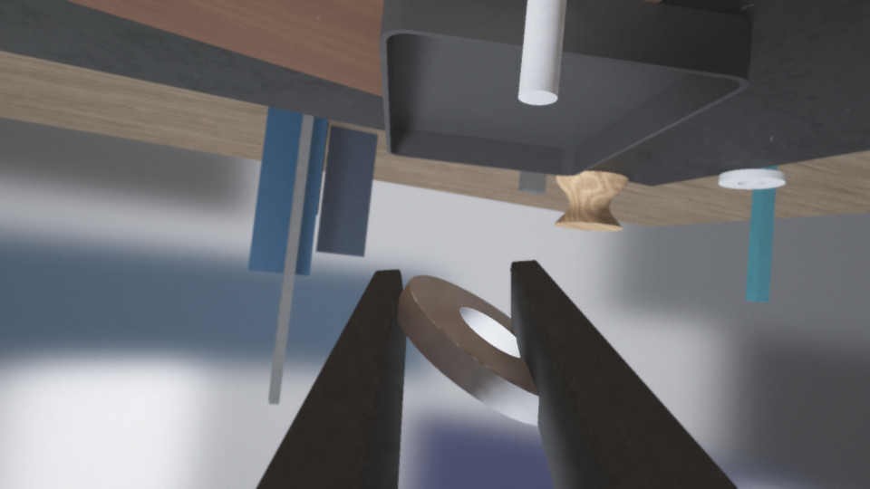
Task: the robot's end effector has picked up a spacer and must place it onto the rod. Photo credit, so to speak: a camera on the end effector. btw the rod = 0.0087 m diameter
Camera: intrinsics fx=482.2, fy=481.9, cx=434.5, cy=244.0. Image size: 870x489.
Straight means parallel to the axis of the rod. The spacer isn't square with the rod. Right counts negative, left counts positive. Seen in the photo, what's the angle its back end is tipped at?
28.5°

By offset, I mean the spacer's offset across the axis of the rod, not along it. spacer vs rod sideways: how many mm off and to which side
5 mm, left

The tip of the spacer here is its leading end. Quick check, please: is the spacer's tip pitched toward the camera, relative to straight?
Yes
